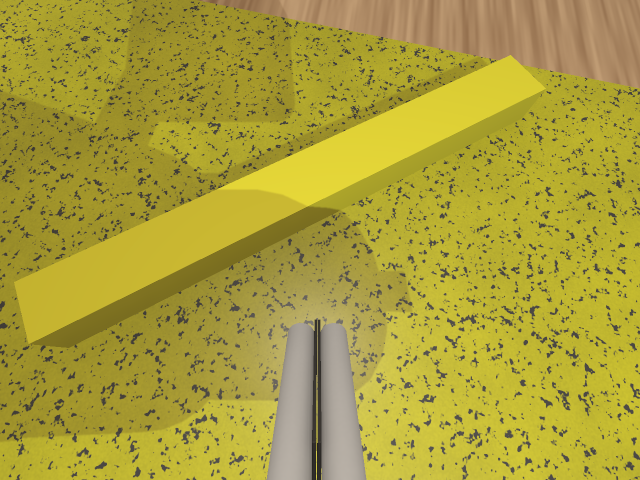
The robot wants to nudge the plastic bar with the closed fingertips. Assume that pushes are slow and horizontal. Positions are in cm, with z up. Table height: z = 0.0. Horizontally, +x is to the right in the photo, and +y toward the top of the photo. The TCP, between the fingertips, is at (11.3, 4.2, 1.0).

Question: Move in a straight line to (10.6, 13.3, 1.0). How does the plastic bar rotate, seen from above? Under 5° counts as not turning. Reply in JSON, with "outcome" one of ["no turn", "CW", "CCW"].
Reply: {"outcome": "CW"}
